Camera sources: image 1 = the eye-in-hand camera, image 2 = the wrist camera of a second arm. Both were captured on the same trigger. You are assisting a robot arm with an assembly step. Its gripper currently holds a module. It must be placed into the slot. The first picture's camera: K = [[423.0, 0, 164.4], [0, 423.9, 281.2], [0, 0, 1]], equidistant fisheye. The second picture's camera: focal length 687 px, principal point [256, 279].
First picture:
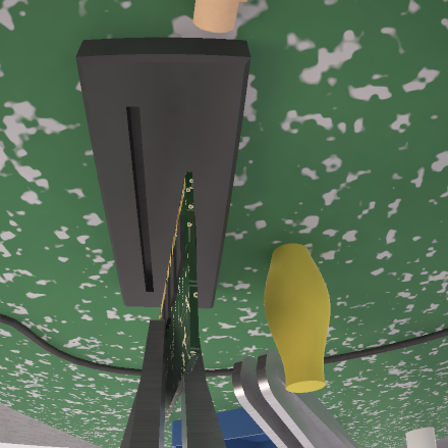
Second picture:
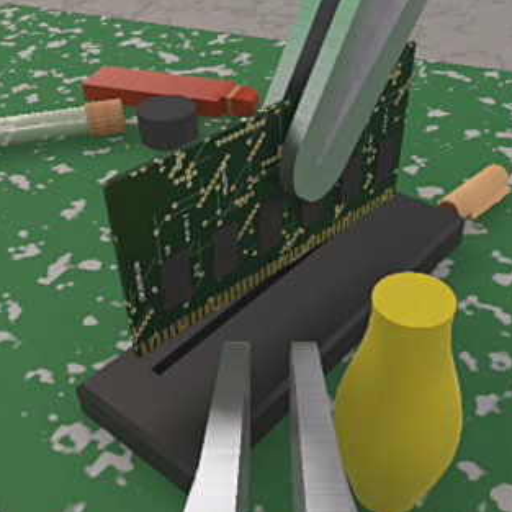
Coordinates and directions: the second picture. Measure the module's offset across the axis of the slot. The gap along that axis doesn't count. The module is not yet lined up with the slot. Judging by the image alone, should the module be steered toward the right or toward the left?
Toward the left
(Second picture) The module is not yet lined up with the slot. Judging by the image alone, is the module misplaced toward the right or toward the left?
Toward the right
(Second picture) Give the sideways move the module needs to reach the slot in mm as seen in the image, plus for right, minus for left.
-1.8 mm
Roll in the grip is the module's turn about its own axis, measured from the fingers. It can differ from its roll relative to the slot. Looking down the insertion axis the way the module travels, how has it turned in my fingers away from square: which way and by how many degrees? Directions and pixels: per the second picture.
Clockwise, 6 degrees
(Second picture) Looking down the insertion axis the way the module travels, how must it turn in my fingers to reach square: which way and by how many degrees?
Counterclockwise, 6 degrees
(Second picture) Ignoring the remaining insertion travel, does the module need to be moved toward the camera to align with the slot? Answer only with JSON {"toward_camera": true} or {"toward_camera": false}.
{"toward_camera": false}
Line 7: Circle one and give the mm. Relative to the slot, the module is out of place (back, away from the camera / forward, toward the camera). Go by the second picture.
Forward, toward the camera, 12.0 mm
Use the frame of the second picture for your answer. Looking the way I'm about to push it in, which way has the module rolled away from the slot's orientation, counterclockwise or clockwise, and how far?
Clockwise, 6°.
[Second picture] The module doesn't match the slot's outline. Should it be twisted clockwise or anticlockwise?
anticlockwise
